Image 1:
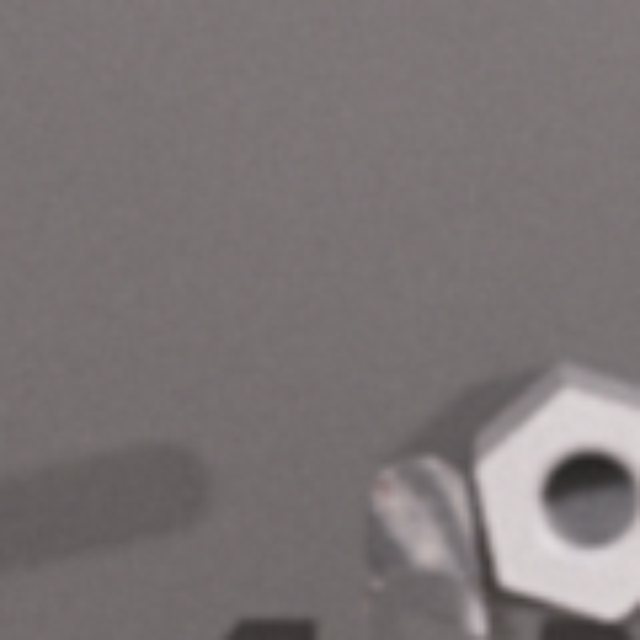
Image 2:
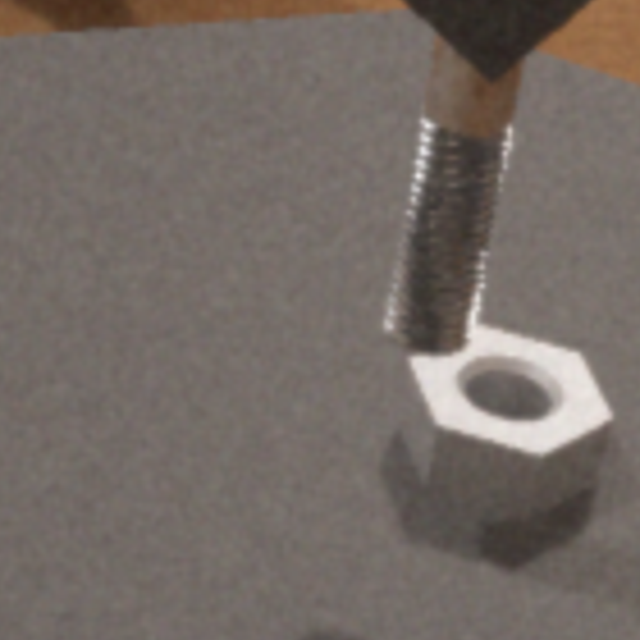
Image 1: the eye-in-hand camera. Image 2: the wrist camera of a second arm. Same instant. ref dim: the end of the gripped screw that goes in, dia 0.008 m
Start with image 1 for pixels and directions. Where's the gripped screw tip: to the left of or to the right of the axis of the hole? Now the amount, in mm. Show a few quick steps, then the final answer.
Leading end at (420,507), hole at (591,505)
Gap along the axis ≈ 12.0 mm
Pushed straight in, it lands at (418,456)
Its miss has a component of 163.2 px to the left
Scale that way ≈ 12.4 px/mm
Offset = 163.2 / 12.4 = 13.2 mm
Answer: 13.2 mm left
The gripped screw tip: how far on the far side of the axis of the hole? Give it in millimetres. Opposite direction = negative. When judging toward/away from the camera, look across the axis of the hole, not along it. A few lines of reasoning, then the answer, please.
Image 1: leading end at (420,507), hole at (591,505)
Image 2: leading end at (427,333), hole at (510,388)
Let g be the gap along the axis, d the offset away from image 1's camera, and s the offset to the right in image 1
s ≈ -13.2 mm
In image 1 it looks -2.8 mm out along the axis: 0.33 g + 0.94 d + 0.1 s = -2.8
In image 2 it looks 3.1 mm out along the axis: 0.82 g - 0.1 d + 0.56 s = 3.1
Solving: g = 12.1 mm, d = -5.8 mm
Answer: -5.8
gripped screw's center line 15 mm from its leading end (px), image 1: (423,581)
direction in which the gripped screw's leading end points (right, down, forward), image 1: [0.00, -0.05, 1.00]
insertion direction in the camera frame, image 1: [0.00, -0.05, 1.00]
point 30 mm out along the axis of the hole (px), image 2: (566,110)
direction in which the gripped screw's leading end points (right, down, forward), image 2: [-0.15, 0.91, 0.38]
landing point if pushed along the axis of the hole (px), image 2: (406,445)
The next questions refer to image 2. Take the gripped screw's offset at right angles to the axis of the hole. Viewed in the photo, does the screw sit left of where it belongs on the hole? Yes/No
Yes
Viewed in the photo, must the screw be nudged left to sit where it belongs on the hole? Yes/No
No
